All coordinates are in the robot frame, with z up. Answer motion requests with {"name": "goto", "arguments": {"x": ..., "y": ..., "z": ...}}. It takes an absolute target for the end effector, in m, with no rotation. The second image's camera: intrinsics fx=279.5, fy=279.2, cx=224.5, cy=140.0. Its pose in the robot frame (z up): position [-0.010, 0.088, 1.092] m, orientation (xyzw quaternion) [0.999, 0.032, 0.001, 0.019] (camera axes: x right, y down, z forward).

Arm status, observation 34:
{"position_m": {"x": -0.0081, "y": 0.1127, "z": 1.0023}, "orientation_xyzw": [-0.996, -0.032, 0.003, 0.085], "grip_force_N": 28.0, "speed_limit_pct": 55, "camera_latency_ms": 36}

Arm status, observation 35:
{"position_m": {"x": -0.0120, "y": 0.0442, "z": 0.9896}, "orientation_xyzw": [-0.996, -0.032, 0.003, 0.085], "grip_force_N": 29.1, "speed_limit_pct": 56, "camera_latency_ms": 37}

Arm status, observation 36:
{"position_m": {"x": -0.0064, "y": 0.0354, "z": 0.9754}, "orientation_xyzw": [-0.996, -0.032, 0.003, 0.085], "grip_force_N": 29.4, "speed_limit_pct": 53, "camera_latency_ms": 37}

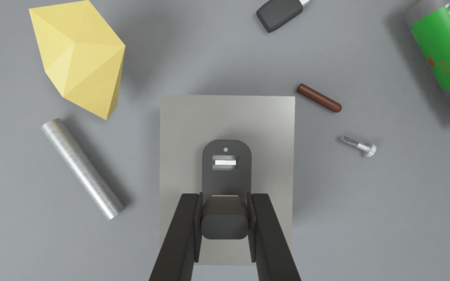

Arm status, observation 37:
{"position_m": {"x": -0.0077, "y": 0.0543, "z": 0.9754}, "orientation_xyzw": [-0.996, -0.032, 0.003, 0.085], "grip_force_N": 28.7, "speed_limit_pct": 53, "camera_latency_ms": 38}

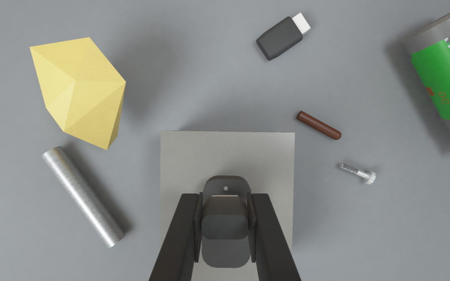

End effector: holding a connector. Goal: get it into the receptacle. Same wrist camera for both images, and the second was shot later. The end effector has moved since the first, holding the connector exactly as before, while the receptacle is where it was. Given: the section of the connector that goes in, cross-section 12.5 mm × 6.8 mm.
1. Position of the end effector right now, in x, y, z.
{"x": -0.0077, "y": 0.0543, "z": 0.9754}
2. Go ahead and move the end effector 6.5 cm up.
{"name": "goto", "arguments": {"x": -0.0077, "y": 0.0543, "z": 1.0404}}
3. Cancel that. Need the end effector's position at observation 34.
{"x": -0.0081, "y": 0.1127, "z": 1.0023}
